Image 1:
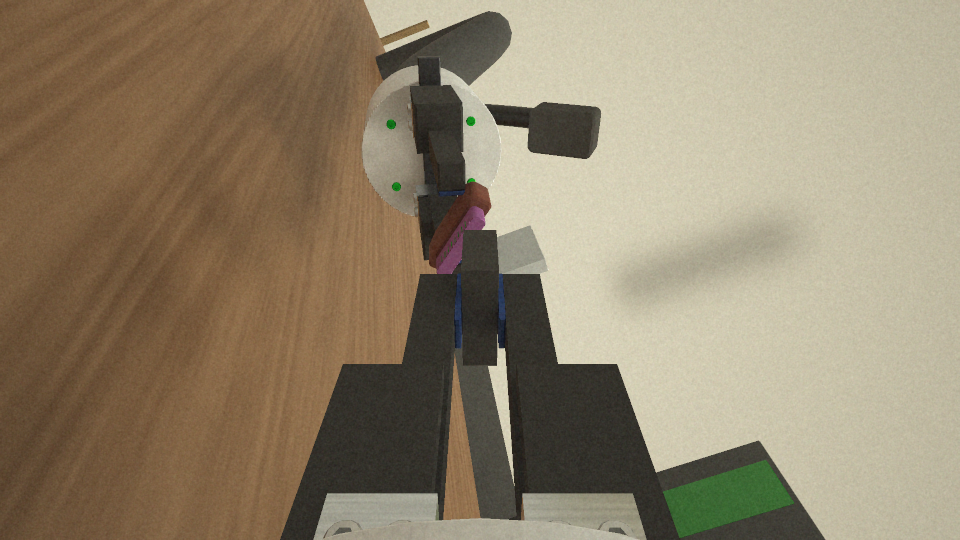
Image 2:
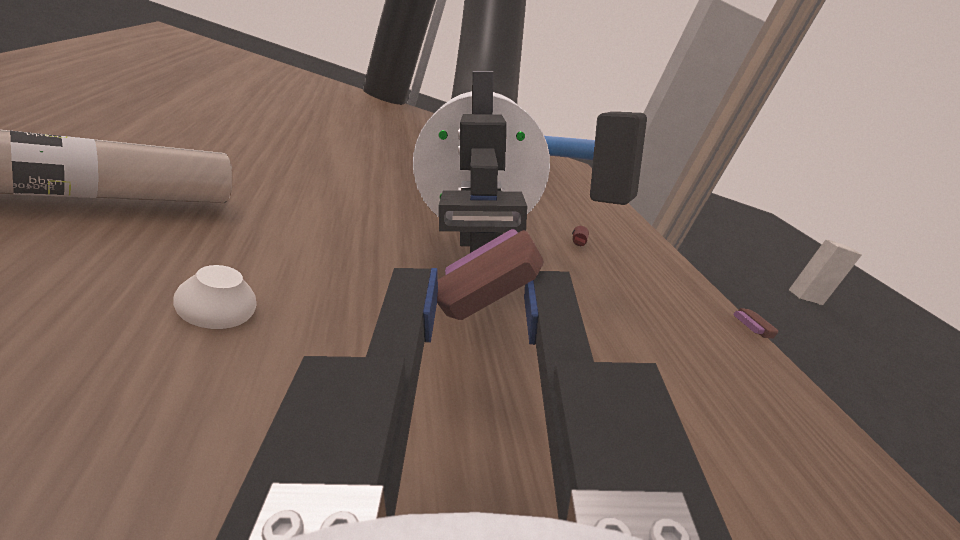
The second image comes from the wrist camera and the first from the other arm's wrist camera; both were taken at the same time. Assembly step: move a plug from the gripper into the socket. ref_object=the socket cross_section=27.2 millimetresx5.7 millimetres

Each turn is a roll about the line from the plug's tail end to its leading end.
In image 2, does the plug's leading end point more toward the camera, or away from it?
Away
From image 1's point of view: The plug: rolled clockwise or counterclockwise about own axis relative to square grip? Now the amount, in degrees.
Clockwise, 31.3 degrees
